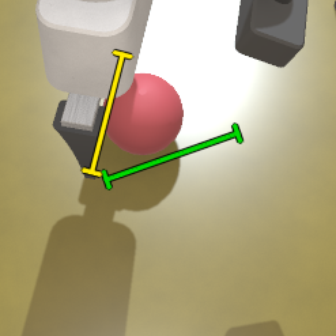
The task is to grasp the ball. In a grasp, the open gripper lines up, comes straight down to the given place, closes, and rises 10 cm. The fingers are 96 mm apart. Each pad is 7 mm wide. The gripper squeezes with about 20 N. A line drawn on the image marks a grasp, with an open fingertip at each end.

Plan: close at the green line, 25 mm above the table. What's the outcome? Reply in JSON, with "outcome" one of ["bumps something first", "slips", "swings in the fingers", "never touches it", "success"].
{"outcome": "never touches it"}
